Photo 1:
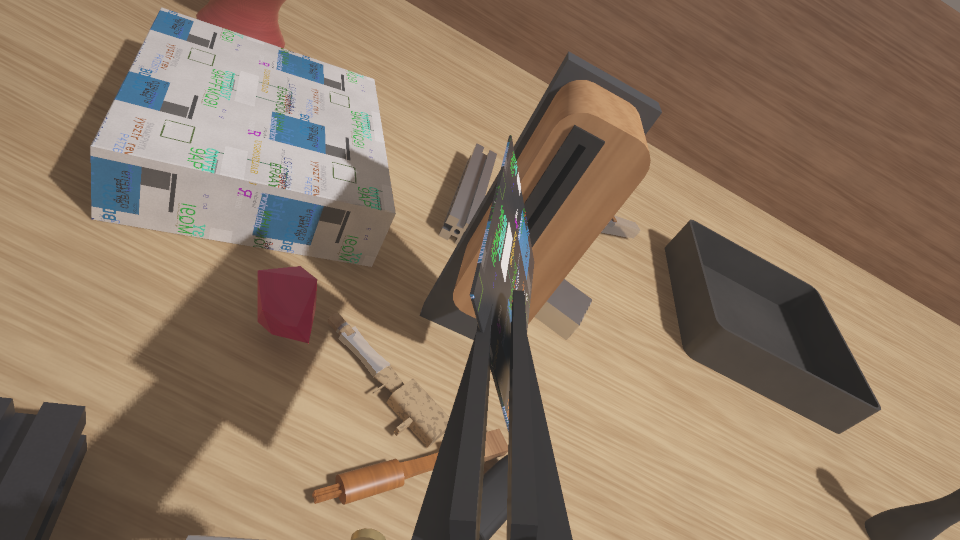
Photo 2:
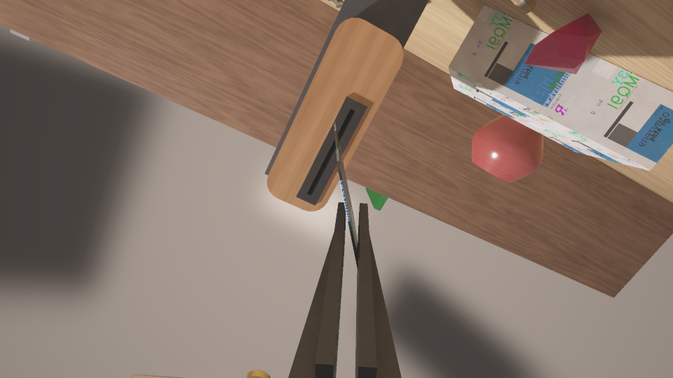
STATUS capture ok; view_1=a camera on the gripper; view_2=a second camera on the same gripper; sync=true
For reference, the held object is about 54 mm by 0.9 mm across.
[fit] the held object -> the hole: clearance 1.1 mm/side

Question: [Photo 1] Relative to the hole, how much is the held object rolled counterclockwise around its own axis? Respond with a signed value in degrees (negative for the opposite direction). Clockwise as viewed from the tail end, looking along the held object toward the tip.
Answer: +38
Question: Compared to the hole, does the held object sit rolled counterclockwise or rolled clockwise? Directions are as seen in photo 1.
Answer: counterclockwise
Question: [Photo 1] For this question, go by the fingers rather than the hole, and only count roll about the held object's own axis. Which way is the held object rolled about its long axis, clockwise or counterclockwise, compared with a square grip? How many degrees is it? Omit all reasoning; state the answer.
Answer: 12° counterclockwise
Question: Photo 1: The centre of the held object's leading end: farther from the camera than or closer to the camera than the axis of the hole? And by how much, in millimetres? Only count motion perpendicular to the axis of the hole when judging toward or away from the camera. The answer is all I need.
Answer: 5.4 mm closer
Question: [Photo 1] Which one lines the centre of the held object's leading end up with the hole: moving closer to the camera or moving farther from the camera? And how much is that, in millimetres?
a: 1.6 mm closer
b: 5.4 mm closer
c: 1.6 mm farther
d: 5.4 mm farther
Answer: d
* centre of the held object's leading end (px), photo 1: (522, 203)
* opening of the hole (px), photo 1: (543, 204)
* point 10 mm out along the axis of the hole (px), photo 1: (542, 217)
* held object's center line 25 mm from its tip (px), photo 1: (516, 240)
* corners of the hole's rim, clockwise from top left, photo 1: (578, 143), (586, 147), (513, 255), (506, 252)
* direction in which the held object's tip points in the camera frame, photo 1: [0.14, -0.60, 0.79]
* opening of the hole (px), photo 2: (330, 154)
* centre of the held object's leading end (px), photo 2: (343, 169)
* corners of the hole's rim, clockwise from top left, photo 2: (350, 108), (355, 111), (311, 195), (307, 193)
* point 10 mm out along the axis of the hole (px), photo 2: (330, 158)
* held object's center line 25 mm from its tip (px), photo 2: (345, 184)
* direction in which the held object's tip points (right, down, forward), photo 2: [-0.02, -0.35, 0.94]
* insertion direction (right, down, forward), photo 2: [-0.02, -0.35, 0.94]
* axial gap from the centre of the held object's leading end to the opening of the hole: 10.4 mm
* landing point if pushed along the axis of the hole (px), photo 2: (343, 163)
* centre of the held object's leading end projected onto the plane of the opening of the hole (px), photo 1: (524, 189)
